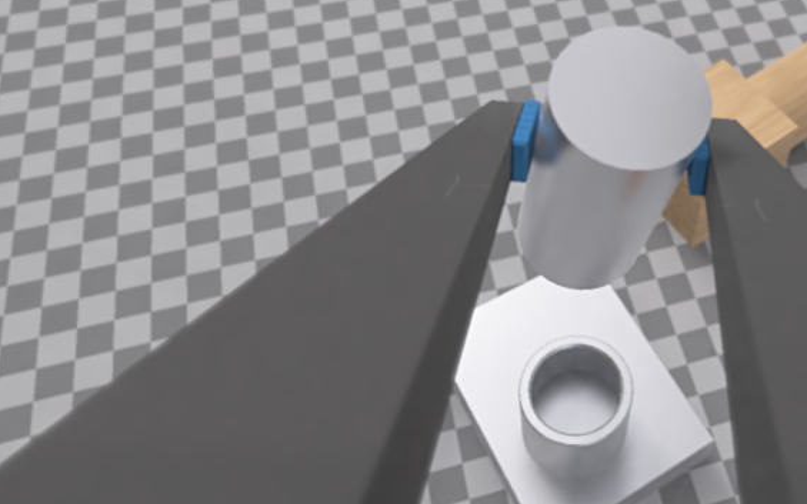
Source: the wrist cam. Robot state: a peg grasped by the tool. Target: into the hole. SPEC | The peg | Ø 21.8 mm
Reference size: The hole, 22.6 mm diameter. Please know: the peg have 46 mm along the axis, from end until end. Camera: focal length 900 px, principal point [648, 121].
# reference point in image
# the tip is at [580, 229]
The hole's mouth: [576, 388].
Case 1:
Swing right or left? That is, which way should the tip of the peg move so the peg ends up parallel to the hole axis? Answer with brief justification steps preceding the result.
Tip at [580, 229]
30 mm back along its center line: [610, 150]
If it were straight, that would be at [584, 122]
The difference has a component of 27.1 px right
At about 6.85 px/mm, that's 27.1 / 6.85 = 4.0 mm
Its back end leans asin(4.0 / 30) = 8° that way, so its tip points left
Answer: right
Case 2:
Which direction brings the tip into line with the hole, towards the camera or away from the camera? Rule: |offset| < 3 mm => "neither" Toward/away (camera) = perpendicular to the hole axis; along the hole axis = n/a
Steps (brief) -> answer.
Tip at [580, 229], hole at [576, 388]
Gap along the axis ≈ 84.0 mm
Pushed straight in, it lands at [573, 408]
Its miss has a component of 20.5 px towards the camera
Scale that way ≈ 3.93 px/mm
Offset = 20.5 / 3.93 = 5.2 mm
Answer: away
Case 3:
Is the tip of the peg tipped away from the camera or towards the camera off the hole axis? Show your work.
Tip at [580, 229]
30 mm back along its center line: [610, 150]
If it were straight, that would be at [584, 122]
The difference has a component of 23.8 px towards the camera
At about 5.44 px/mm, that's 23.8 / 5.44 = 4.4 mm
Its back end leans asin(4.4 / 30) = 8° that way, so its tip points away from the camera
Answer: away
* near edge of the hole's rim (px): [574, 433]
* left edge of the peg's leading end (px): [517, 224]
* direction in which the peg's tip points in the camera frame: [-0.21, 0.49, 0.85]
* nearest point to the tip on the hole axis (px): [584, 204]
